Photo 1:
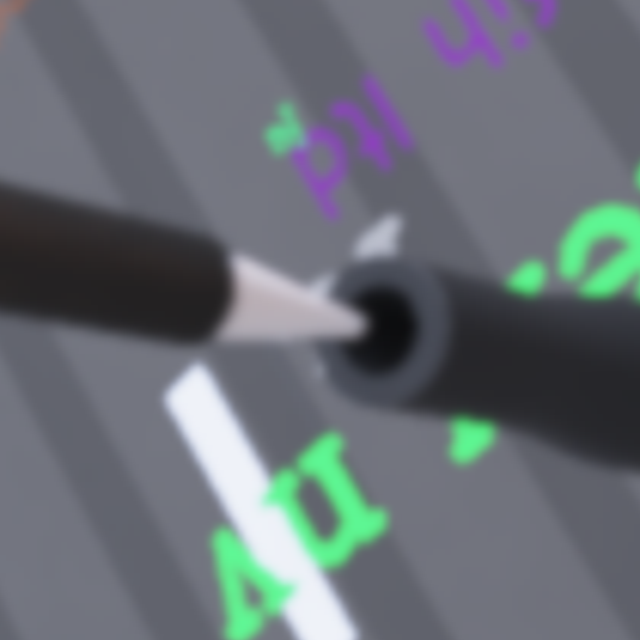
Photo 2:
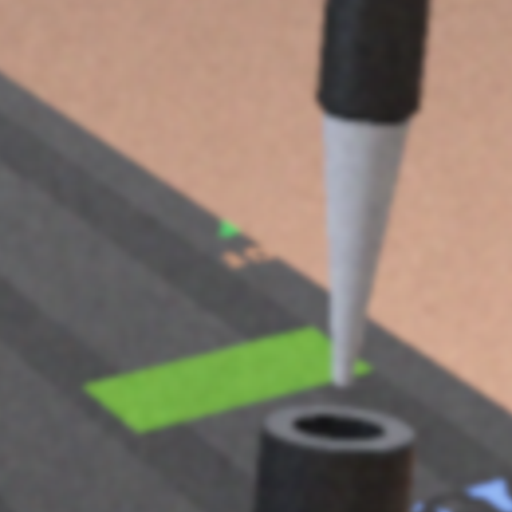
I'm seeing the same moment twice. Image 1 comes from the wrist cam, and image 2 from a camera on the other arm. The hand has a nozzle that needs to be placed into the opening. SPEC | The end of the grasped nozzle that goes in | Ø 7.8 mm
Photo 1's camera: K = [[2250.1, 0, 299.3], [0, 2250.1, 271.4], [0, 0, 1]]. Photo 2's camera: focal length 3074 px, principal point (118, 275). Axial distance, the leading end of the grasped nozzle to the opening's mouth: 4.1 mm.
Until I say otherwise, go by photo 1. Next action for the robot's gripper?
It's lined up and straight, so slide it straight in.
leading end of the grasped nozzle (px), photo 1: (354, 325)
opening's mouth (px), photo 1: (378, 330)
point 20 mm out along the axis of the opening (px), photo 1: (254, 303)
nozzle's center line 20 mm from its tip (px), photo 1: (227, 297)
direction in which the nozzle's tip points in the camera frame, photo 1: [0.53, 0.13, 0.84]
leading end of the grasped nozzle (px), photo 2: (342, 383)
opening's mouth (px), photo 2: (338, 427)
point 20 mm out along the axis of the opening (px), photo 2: (357, 209)
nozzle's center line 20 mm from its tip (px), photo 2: (362, 163)
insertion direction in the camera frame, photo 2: [-0.06, 0.97, 0.24]
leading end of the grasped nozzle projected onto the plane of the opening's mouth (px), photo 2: (338, 427)
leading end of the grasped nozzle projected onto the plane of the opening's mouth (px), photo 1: (378, 330)
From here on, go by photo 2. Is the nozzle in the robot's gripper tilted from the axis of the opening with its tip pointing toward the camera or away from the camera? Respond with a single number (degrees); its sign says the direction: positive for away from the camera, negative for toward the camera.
0
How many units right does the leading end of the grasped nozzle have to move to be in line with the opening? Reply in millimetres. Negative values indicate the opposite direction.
0.0
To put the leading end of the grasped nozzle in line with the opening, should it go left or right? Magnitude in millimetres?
0.0 mm
